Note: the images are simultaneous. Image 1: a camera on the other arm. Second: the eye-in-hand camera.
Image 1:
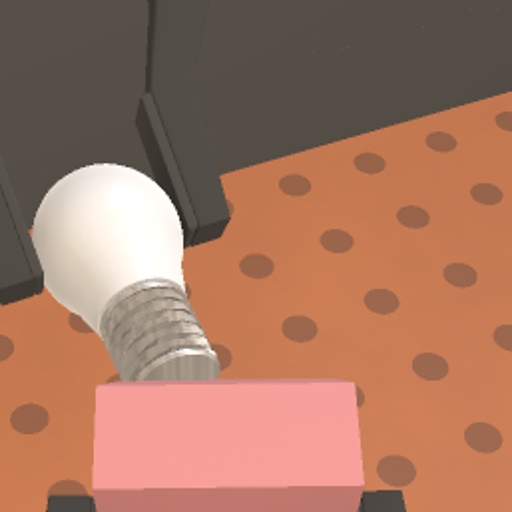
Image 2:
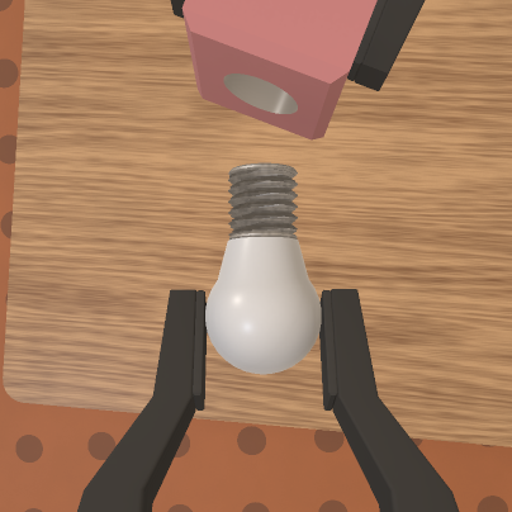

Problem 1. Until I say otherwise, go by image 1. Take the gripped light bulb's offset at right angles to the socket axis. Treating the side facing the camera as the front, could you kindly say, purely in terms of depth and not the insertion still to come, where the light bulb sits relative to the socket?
Behind it
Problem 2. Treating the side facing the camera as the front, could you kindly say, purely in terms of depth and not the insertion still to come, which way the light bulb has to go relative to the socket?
Toward the front
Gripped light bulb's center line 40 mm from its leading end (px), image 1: [84, 195]
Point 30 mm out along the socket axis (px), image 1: [215, 279]
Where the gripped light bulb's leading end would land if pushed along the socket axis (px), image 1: [177, 465]
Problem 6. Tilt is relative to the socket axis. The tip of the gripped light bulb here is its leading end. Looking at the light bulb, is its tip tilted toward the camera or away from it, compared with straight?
toward
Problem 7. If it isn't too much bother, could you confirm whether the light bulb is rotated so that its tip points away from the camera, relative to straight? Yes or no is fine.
No
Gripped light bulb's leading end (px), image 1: [177, 385]
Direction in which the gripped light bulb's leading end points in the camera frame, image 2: [0.00, -1.00, 0.00]
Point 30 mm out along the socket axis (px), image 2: [204, 237]
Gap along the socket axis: 13.1 mm
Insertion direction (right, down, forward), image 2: [0.36, -0.93, 0.01]
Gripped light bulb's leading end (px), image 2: [262, 170]
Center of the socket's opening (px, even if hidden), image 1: [219, 455]
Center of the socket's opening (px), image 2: [260, 94]
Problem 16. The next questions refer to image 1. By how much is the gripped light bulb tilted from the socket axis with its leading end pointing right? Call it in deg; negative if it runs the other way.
+21
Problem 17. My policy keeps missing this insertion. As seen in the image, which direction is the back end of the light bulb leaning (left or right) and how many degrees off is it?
Left, 21 degrees
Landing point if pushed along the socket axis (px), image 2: [286, 109]
